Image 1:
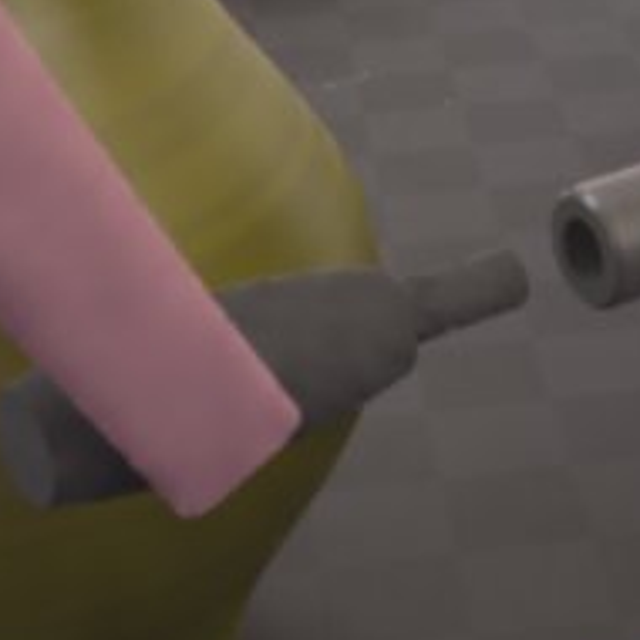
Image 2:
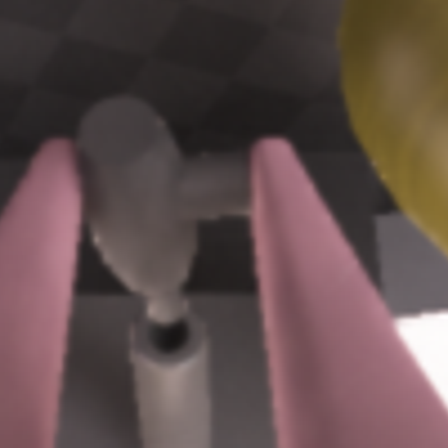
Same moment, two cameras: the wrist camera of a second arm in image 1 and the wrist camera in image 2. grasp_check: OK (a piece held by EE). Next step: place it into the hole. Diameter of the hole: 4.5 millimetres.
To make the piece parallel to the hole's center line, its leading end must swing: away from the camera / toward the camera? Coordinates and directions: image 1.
toward
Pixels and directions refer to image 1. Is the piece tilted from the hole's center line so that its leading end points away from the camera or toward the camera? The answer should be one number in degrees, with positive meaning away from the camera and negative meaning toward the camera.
5
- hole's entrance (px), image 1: (582, 251)
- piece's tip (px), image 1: (510, 277)
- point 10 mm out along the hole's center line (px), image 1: (448, 296)
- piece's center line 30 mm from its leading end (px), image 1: (82, 427)
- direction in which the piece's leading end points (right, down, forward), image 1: [0.80, -0.31, 0.52]
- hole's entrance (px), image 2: (168, 333)
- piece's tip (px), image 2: (166, 306)
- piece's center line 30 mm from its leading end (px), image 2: (124, 153)
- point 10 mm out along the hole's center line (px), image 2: (165, 286)
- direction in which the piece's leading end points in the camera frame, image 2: [0.12, 0.63, 0.77]
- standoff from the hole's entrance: 5.5 mm
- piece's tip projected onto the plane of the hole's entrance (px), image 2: (168, 332)
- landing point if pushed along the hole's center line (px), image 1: (583, 253)
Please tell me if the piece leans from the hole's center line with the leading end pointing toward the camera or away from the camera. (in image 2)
away
